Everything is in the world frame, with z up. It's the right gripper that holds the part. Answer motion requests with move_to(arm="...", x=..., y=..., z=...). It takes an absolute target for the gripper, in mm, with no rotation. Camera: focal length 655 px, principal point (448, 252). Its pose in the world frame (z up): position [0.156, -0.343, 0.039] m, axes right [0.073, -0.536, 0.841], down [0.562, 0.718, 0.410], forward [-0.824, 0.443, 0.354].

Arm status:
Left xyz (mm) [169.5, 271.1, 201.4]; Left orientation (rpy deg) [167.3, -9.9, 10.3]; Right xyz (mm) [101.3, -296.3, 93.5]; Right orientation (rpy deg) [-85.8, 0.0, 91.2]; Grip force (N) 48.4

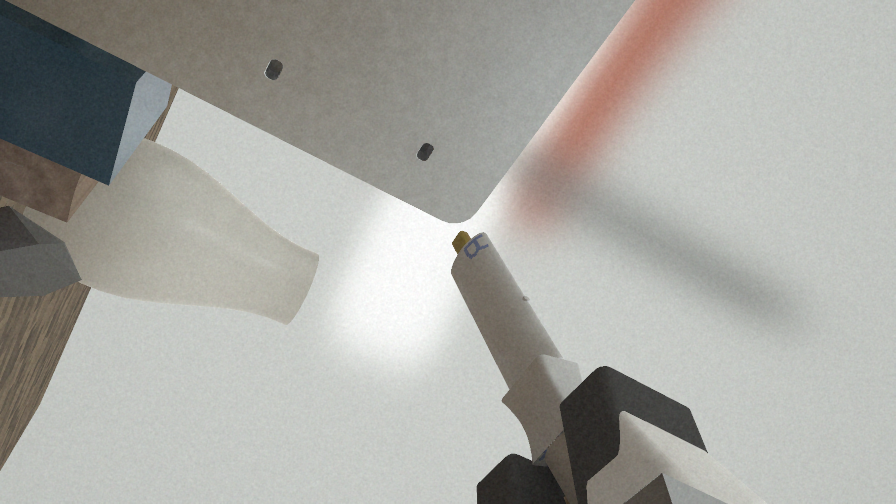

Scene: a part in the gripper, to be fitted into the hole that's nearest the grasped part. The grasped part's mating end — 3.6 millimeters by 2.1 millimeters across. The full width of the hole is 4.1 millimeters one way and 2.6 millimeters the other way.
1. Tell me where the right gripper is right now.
[101.3, -296.3, 93.5]
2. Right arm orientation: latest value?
[-85.8, 0.0, 91.2]
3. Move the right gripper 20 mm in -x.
move_to(arm="right", x=81.3, y=-296.3, z=93.5)
